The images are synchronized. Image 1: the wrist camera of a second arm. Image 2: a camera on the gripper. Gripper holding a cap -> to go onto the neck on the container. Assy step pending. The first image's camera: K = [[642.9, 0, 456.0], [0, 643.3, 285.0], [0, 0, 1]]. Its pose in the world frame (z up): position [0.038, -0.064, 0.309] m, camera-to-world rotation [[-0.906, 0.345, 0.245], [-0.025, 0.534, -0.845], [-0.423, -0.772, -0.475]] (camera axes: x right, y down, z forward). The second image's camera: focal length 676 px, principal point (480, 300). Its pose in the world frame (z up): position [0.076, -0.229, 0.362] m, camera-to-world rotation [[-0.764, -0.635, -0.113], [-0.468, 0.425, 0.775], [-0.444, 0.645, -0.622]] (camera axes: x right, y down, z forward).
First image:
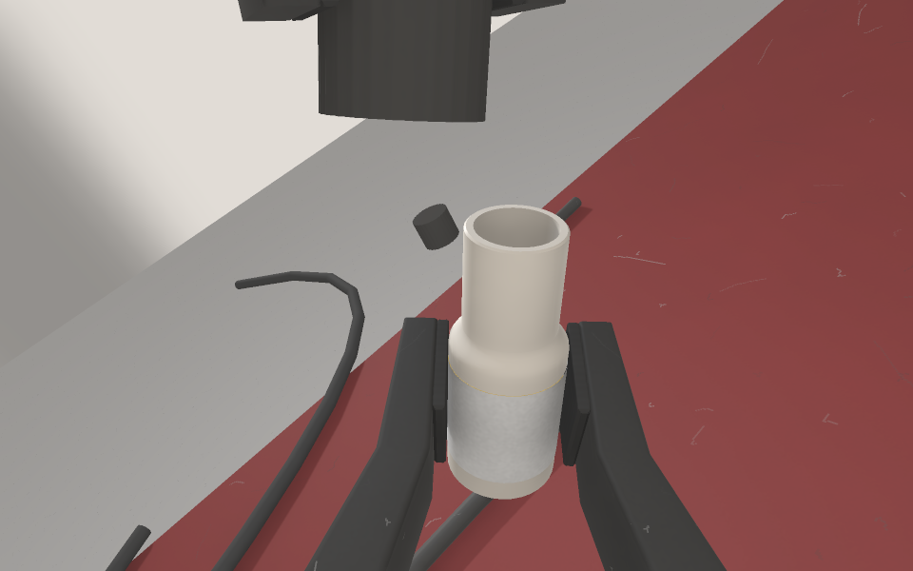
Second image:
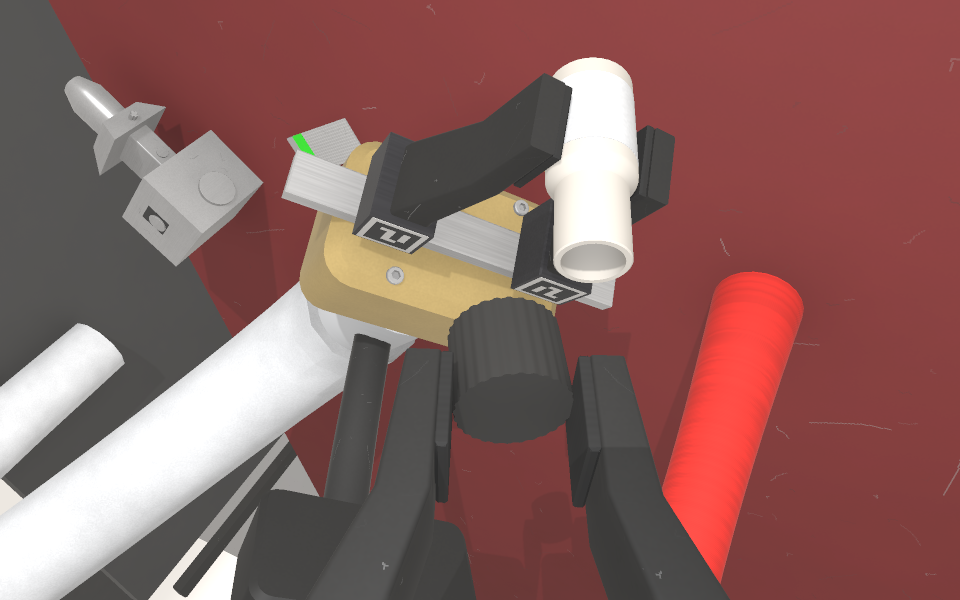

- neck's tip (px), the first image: (516, 226)
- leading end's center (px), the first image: (402, 116)
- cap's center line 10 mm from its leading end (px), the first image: (405, 24)
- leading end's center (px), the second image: (503, 335)
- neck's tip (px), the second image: (593, 262)
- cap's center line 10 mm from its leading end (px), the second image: (510, 382)
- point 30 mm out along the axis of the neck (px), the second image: (596, 414)
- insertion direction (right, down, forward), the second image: [0.07, -0.86, 0.51]
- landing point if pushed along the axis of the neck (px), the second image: (507, 253)
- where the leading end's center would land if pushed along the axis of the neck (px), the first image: (407, 245)

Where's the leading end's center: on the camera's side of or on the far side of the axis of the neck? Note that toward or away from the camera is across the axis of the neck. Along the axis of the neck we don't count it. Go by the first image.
camera's side

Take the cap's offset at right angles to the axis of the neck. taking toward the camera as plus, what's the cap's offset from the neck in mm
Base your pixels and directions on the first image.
+6.2 mm

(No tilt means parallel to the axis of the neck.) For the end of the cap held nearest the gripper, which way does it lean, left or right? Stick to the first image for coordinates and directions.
right

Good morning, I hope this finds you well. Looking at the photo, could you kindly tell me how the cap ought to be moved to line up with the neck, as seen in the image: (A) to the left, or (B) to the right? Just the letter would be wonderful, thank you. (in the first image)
B

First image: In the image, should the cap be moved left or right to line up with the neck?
Right

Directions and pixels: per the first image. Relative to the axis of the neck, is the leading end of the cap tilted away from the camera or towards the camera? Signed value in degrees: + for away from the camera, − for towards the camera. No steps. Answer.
-16

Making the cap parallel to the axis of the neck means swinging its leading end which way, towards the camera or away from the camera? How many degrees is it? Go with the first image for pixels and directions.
16 degrees away

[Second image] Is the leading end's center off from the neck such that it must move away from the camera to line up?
yes
